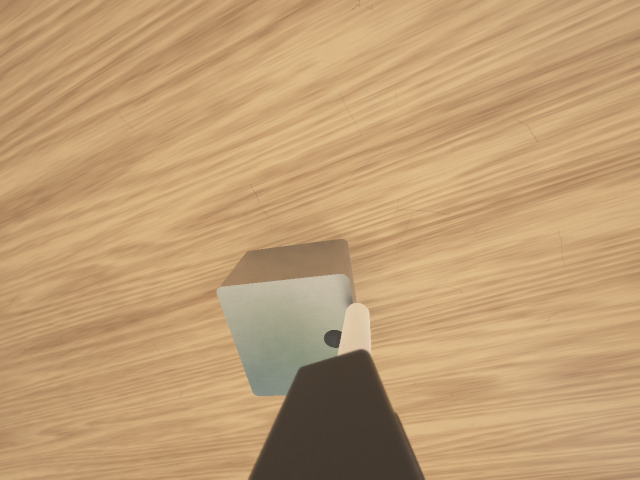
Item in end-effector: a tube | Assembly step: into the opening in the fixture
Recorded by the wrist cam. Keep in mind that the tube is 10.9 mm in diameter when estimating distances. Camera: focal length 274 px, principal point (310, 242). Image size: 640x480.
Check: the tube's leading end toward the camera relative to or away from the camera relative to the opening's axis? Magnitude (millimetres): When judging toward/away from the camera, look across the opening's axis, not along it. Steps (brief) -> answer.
Tip at (357, 314), opening at (335, 339)
Gap along the axis ≈ 4.8 mm
Pushed straight in, it lands at (357, 307)
Its miss has a component of 31.7 px toward the camera
Scale that way ≈ 1.63 px/mm
Offset = 31.7 / 1.63 = 19.4 mm
Final answer: toward, 19.4 mm
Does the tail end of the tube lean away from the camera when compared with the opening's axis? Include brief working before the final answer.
If it were straight, the tube would be seen about 37° from end-on
It's seen about 20° from end-on
Its tail end leans 37 - 20 = 17° toward the camera, so its tip points away from the camera
Final answer: no
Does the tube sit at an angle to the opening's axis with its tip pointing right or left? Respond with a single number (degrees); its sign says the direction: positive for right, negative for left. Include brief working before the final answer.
Tip at (357, 314)
30 mm back along its center line: (355, 344)
If it were straight, that would be at (361, 365)
The difference has a component of 6.0 px left
At about 2.82 px/mm, that's 6.0 / 2.82 = 2.1 mm
Its tail end leans asin(2.1 / 30) = 4° that way, so its tip points right
Final answer: 4
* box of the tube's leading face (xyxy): [345, 302, 369, 325]
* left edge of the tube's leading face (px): (345, 313)
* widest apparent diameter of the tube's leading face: 24 px
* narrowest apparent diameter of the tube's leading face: 22 px
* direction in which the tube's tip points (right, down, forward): [0.19, -0.10, 0.98]
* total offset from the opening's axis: 22.3 mm
